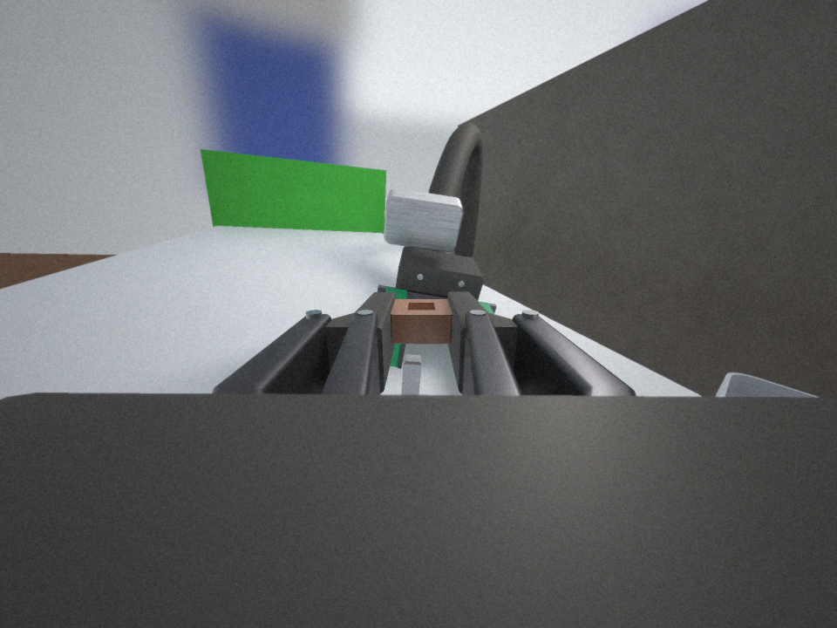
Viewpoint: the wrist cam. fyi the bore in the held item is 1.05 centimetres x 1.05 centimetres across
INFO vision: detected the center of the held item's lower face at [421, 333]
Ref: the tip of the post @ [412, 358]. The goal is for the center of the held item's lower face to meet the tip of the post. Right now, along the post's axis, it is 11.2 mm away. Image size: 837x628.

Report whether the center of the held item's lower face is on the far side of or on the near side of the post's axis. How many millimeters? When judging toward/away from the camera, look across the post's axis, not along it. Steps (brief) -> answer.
Lower end at [421, 333], post at [412, 358]
Gap along the axis ≈ 11.2 mm
Pushed straight on, it lands at [419, 357]
Its miss has a component of 1.1 px to the far side
Scale that way ≈ 1.17 px/mm
Offset = 1.1 / 1.17 = 0.9 mm
Final answer: far side, 0.9 mm
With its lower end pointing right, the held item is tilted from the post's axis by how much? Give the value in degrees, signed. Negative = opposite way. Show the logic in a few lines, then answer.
Lower end at [421, 333]
10 mm back along its center line: [421, 309]
If it were straight, that would be at [423, 310]
The difference has a component of 1.9 px left
At about 2.54 px/mm, that's 1.9 / 2.54 = 0.7 mm
Its top leans asin(0.7 / 10) = 4° that way, so its lower end points right
Final answer: 4
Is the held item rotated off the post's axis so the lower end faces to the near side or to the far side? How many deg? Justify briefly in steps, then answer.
If it were straight, the held item would be seen about 66° from end-on
It's seen about 69° from end-on
Its top leans 69 - 66 = 3° to the far side, so its lower end points to the near side
Final answer: near side, 3 deg
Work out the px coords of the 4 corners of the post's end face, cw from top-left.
[406, 354], [419, 355], [419, 362], [405, 361]
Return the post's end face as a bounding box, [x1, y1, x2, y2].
[405, 354, 419, 362]
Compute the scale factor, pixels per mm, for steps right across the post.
2.4
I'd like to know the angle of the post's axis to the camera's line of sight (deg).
61 deg
